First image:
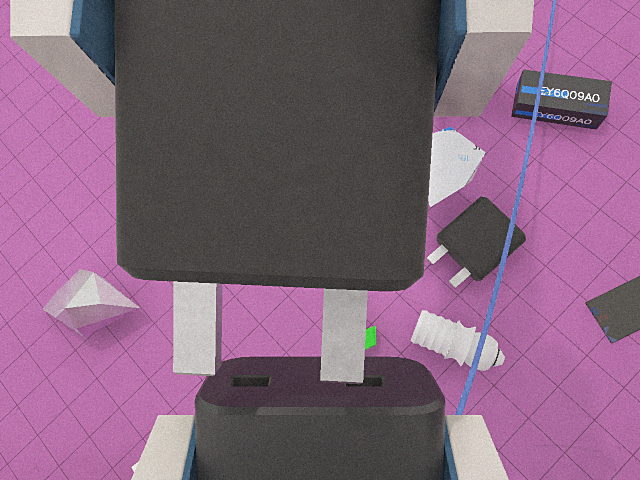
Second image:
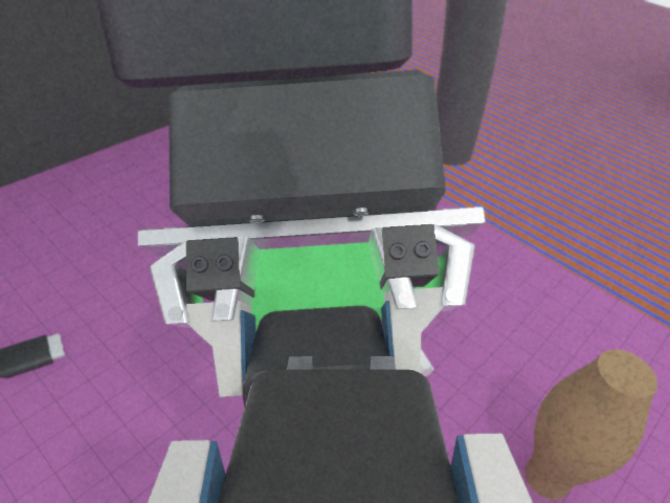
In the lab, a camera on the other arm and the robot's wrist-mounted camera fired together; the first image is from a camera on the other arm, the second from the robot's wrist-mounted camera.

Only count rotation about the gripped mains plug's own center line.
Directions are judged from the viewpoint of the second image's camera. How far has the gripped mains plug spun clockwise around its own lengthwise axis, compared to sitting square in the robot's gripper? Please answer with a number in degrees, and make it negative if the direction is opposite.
0
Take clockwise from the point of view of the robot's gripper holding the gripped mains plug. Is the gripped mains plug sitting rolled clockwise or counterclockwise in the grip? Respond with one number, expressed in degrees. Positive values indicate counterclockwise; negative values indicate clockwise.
0
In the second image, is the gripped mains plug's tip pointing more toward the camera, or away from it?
away
